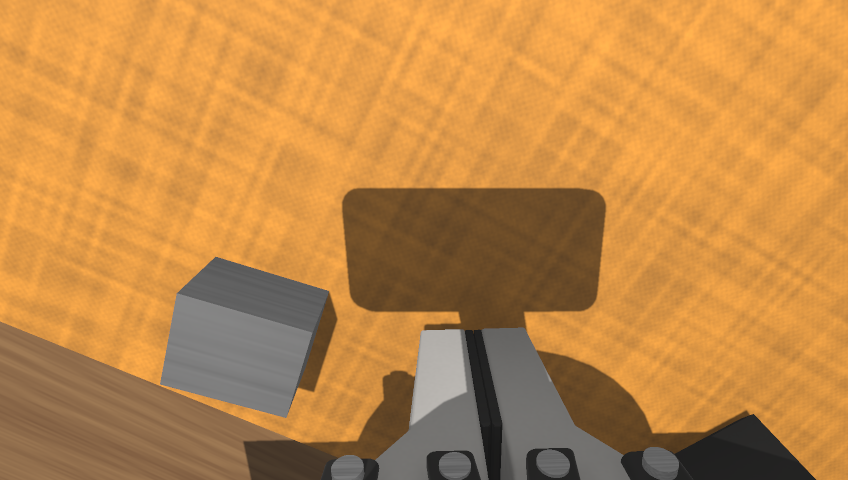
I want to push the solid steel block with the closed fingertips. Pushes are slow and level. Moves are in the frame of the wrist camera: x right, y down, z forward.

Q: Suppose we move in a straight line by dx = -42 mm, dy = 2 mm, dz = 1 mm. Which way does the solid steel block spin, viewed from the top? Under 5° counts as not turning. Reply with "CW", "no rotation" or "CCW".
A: CW
